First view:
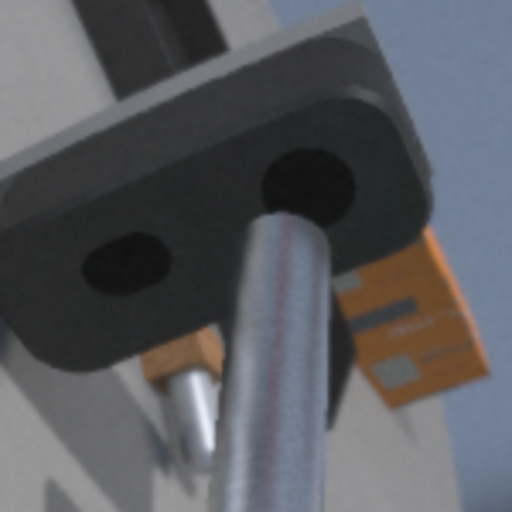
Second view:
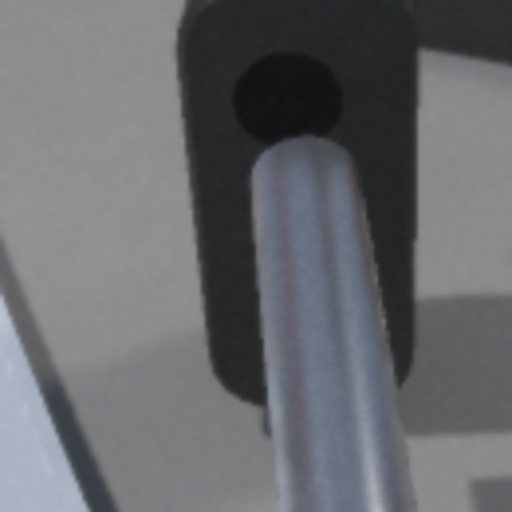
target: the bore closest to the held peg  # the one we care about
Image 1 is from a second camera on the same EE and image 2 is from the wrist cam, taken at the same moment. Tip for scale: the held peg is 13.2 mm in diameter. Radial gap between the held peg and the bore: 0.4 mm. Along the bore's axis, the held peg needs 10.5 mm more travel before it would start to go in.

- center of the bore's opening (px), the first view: x=308, y=190
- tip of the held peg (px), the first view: x=282, y=251
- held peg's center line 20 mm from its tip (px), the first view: x=276, y=349
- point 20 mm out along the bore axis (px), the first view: x=316, y=259
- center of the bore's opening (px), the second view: x=288, y=101
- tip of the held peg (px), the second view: x=304, y=180
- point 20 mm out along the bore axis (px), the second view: x=281, y=181
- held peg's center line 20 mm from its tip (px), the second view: x=318, y=290
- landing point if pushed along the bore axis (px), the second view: x=306, y=138
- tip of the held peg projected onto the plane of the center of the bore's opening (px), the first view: x=279, y=215
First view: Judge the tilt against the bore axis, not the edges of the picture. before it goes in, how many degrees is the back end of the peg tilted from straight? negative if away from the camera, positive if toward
-8°
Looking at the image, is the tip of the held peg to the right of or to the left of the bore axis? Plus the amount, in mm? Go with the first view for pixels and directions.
4.5 mm left
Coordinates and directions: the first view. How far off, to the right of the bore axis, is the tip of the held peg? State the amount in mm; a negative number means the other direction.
-4.5
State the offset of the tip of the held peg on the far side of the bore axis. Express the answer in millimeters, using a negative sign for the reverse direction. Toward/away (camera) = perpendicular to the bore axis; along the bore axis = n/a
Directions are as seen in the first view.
3.8
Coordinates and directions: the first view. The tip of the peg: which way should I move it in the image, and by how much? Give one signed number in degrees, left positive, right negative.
5°
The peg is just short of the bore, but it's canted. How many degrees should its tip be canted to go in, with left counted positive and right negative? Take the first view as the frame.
+5°
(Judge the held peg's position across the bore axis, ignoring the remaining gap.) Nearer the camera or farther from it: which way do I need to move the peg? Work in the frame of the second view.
Nearer the camera.
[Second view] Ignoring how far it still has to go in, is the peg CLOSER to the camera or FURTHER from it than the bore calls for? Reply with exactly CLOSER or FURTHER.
FURTHER
